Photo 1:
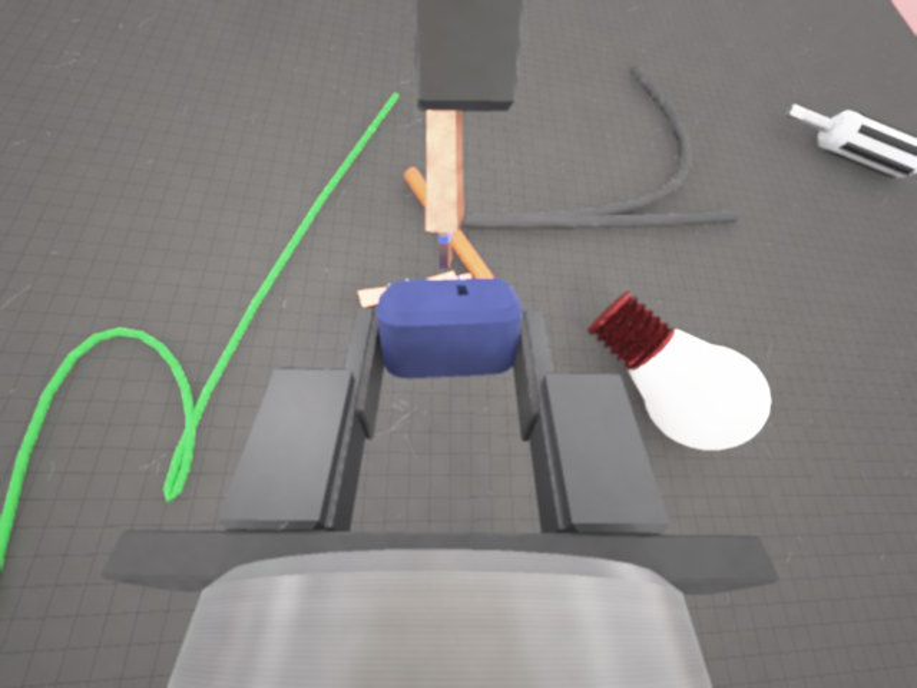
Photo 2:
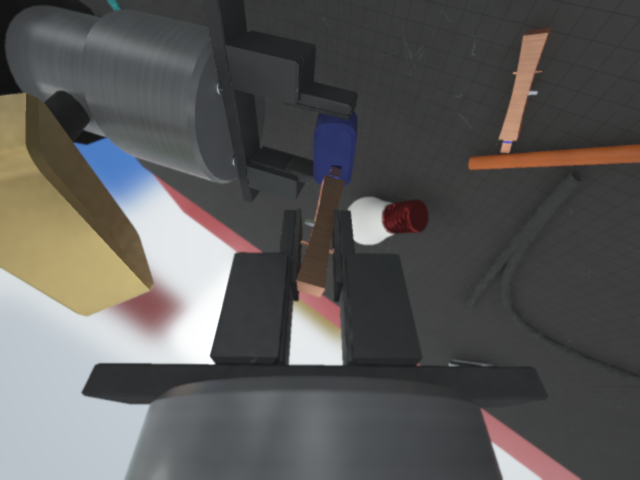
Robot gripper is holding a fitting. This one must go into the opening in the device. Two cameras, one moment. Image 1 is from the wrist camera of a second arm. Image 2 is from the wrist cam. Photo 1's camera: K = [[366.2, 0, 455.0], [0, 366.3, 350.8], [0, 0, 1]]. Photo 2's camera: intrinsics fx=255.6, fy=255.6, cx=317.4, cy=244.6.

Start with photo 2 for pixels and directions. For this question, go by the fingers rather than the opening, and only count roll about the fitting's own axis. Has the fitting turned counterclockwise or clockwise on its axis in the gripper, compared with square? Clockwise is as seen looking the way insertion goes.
Clockwise

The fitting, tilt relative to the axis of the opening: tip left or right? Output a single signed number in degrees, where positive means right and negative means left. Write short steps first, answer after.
Tip at x=336, y=169
50 mm back along its center line: x=311, y=275
If it were straight, that would be at x=324, y=277
The difference has a component of 13.0 px left
At about 3.52 px/mm, that's 13.0 / 3.52 = 3.7 mm
Its rear end leans asin(3.7 / 50) = 4° that way, so its tip points right
Answer: 4

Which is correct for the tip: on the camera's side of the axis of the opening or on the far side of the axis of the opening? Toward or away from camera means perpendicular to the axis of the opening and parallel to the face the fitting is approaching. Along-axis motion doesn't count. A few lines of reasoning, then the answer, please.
Photo 2: tip at x=336, y=169, opening at x=336, y=168
Photo 1: tip at x=445, y=264, opening at x=462, y=289
Let g be the gap along the axis, d the offset away from photo 2's camera, and s the offset to the right in photo 2
s ≈ 0.0 mm
In photo 2 it looks 0.6 mm out along the axis: 0.58 g + 0.81 d = 0.6
In photo 1 it looks 5.1 mm out along the axis: 0.87 g + 0.04 d + 0.49 s = 5.1
Solving: g = 6.0 mm, d = -3.6 mm
Answer: Camera's side

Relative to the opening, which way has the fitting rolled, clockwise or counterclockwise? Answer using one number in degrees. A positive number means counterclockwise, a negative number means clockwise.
-14
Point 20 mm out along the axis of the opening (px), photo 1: x=464, y=192
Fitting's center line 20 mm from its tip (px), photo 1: x=445, y=157
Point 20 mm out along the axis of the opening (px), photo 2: x=333, y=199
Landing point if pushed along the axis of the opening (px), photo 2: x=337, y=160
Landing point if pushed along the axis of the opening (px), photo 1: x=445, y=290

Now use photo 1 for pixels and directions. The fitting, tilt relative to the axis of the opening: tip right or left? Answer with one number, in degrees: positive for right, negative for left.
0
